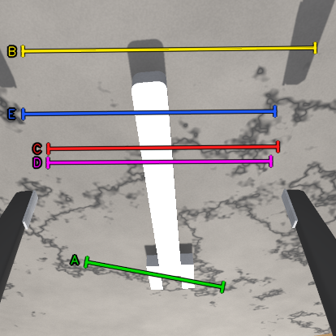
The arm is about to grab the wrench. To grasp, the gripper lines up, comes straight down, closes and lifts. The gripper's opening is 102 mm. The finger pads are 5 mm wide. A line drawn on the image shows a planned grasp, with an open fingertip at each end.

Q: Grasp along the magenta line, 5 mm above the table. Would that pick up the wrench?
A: Yes.
